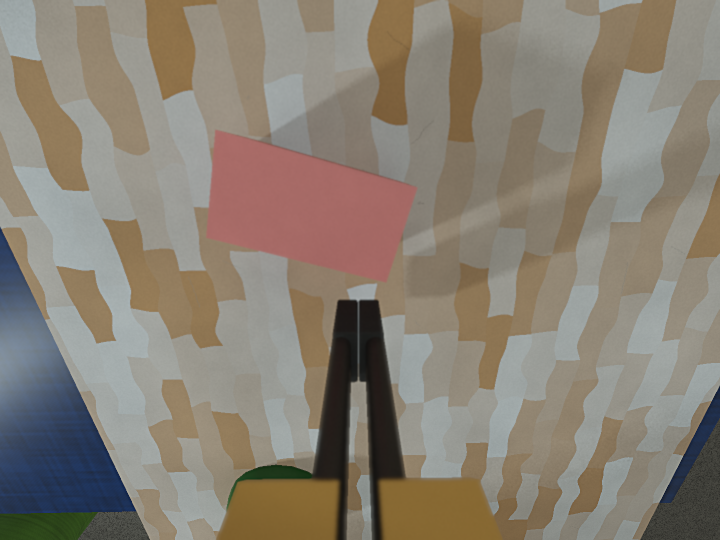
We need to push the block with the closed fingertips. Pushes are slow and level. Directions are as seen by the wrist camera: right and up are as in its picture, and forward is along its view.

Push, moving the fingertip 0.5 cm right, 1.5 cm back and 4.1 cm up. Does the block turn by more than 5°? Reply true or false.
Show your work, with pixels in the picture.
The push goes from [358, 321] to [372, 210].
In the picture, it goes mostly up.
The center of mass is at [316, 205].
The push's line passes right of the center of mass.
Pushing up, right of the center of mass, turns it counterclockwise.
Answer: true

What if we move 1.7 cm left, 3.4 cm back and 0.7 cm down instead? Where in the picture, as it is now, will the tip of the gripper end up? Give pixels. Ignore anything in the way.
[294, 368]
